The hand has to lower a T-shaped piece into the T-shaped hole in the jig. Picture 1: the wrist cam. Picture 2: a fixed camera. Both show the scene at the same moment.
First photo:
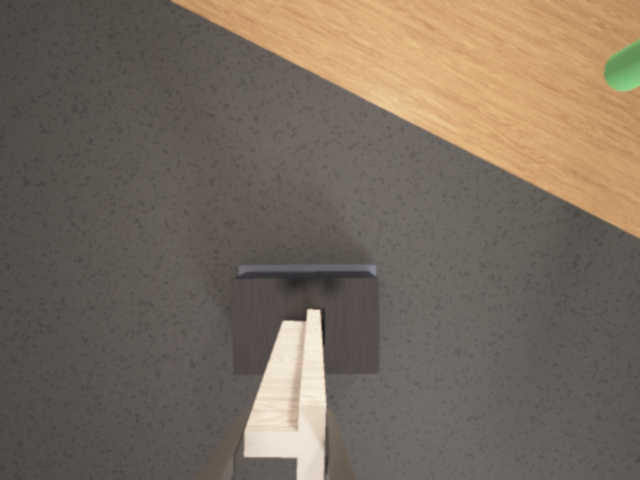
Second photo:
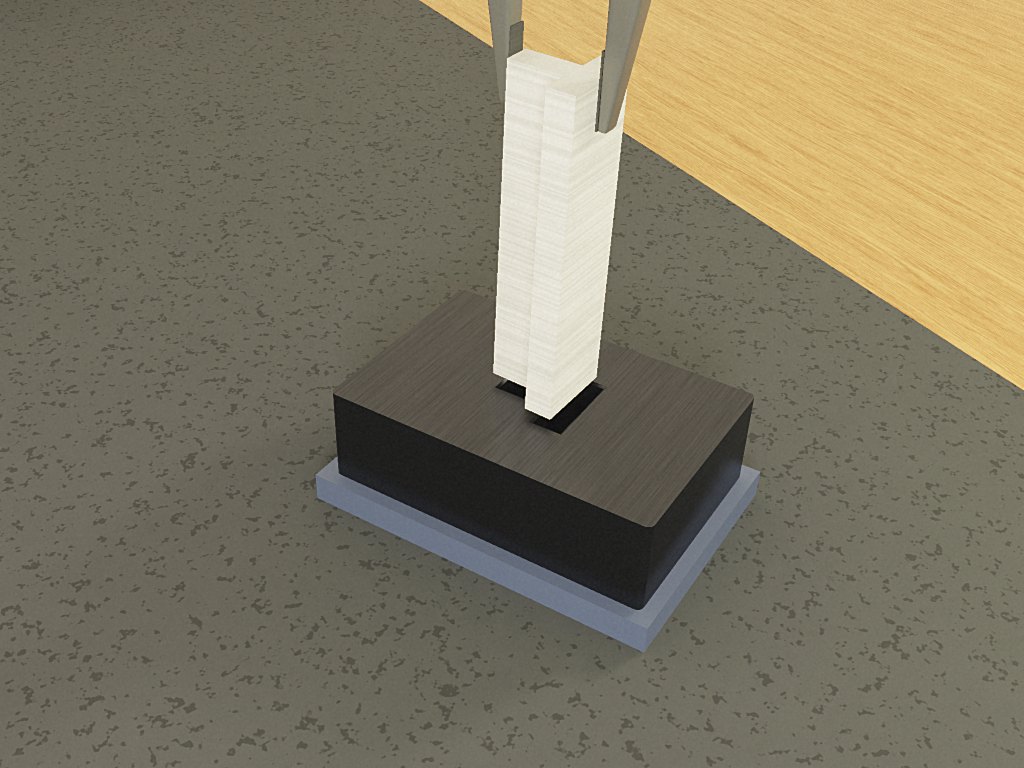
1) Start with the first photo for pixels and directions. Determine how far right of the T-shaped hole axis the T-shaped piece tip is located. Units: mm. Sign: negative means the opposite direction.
-4.4
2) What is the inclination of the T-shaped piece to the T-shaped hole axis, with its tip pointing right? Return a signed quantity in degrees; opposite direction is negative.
-0.9
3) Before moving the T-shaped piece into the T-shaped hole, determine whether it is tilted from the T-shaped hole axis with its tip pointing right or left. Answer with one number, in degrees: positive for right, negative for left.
-0.9
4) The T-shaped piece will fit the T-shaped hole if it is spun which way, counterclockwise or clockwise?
counterclockwise
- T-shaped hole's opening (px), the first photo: (305, 327)
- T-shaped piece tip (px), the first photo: (301, 327)
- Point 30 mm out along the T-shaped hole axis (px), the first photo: (303, 340)
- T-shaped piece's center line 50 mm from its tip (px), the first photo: (297, 352)
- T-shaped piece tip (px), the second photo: (537, 381)
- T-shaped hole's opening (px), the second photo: (543, 394)
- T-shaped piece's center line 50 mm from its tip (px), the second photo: (544, 277)
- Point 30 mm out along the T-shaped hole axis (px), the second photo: (547, 333)
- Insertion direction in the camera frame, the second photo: [-0.03, 0.81, 0.59]
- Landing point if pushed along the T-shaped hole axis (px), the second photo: (536, 389)
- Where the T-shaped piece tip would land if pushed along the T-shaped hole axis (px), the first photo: (301, 325)
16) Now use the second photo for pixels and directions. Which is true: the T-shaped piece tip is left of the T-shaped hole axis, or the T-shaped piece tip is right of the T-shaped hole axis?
Left
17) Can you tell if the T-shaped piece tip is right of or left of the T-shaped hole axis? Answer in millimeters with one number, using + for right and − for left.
-3.1
